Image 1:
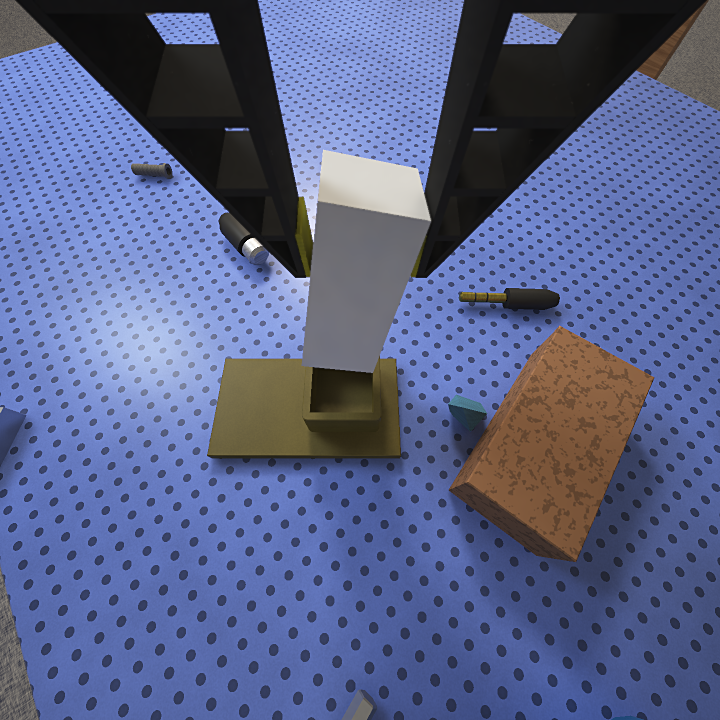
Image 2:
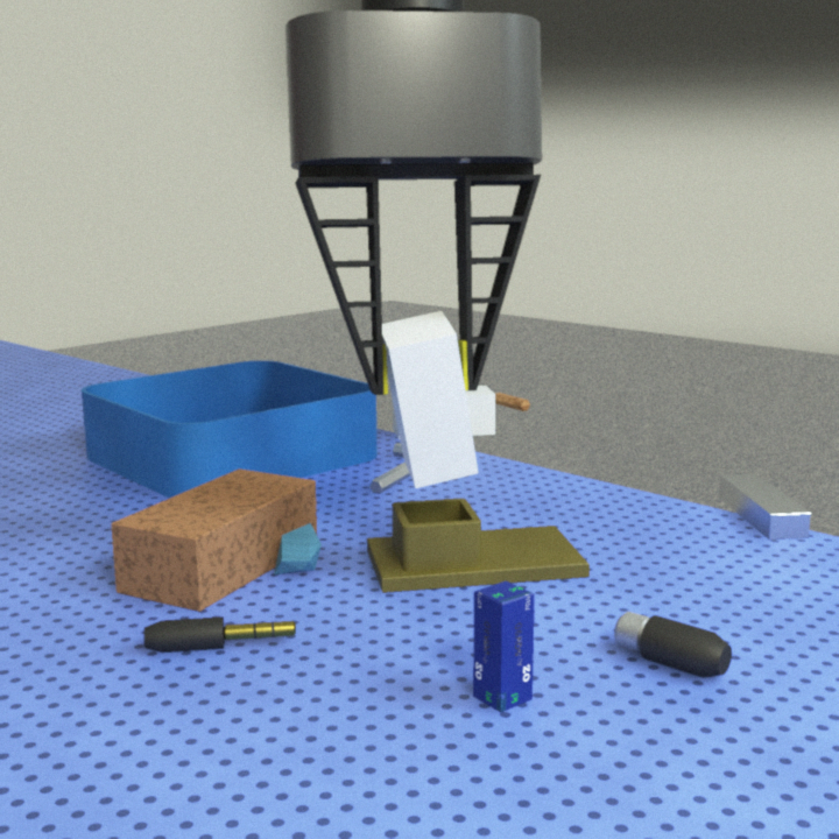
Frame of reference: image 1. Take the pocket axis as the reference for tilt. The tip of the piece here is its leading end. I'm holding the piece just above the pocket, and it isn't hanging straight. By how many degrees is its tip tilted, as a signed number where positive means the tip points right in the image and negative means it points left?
-12°

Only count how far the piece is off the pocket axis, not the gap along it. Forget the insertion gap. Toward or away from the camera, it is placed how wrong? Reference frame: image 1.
Too far away from the camera

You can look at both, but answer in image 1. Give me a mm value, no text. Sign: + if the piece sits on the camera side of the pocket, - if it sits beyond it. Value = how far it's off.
-9

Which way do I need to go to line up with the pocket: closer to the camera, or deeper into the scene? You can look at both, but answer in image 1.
Closer to the camera.

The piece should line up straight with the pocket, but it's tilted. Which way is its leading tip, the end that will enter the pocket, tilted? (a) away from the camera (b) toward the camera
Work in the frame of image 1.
b
